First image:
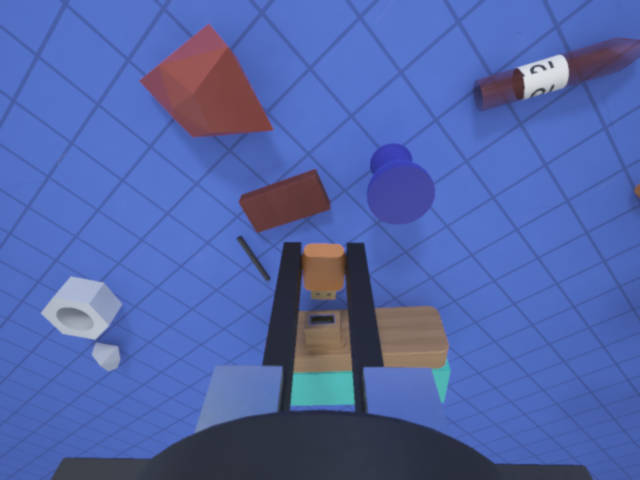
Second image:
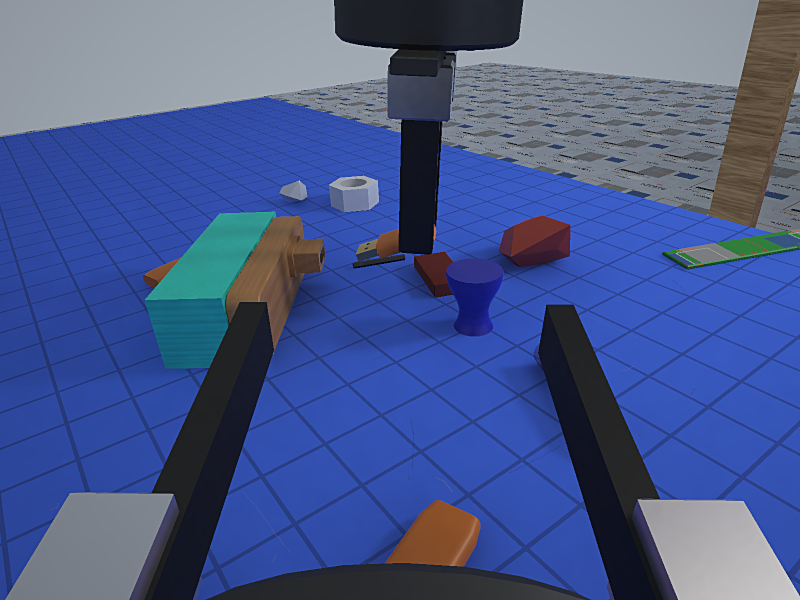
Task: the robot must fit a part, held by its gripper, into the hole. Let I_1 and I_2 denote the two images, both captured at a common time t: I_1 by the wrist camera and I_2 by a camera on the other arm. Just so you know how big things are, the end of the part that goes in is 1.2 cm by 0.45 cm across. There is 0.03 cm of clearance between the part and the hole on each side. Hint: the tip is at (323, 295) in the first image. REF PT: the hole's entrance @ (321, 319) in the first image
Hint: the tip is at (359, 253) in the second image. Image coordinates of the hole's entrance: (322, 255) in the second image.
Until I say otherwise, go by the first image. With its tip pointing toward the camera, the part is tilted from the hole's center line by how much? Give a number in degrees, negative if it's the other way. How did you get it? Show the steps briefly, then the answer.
Tip at (323, 295)
30 mm back along its center line: (323, 264)
If it were straight, that would be at (317, 247)
The difference has a component of 14.2 px toward the camera
At about 1.44 px/mm, that's 14.2 / 1.44 = 9.9 mm
Its back end leans asin(9.9 / 30) = 19° that way, so its tip points away from the camera
So: -19
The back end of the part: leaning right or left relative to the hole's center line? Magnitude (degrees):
3° right
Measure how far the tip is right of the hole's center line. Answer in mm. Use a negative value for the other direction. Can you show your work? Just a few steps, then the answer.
Tip at (323, 295), hole at (321, 319)
Gap along the axis ≈ 20.0 mm
Pushed straight in, it lands at (326, 322)
Its miss has a component of 4.4 px right
Scale that way ≈ 1.88 px/mm
Offset = 4.4 / 1.88 = 2.3 mm
So: 2.3
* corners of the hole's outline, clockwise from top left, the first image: (310, 316), (333, 315), (333, 322), (310, 323)
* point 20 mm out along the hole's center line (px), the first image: (318, 292)
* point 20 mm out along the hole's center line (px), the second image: (359, 254)
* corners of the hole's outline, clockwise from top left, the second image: (323, 245), (324, 254), (320, 264), (319, 255)
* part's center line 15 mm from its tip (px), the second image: (385, 244)
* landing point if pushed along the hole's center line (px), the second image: (321, 254)
